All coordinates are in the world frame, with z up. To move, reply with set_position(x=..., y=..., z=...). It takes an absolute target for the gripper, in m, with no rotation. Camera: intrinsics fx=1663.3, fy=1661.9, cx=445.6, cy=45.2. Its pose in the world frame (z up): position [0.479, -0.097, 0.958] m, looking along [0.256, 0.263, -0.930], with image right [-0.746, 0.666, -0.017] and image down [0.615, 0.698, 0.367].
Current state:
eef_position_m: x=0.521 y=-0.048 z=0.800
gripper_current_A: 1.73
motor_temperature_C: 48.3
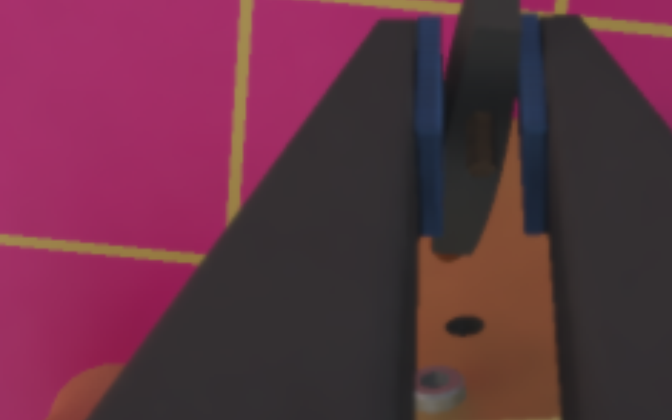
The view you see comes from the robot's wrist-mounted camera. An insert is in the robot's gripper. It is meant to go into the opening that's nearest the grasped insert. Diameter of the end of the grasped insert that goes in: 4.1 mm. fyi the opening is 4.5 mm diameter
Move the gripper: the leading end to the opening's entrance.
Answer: set_position(x=0.523, y=-0.042, z=0.807)

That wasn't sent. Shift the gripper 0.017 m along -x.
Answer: set_position(x=0.504, y=-0.048, z=0.800)
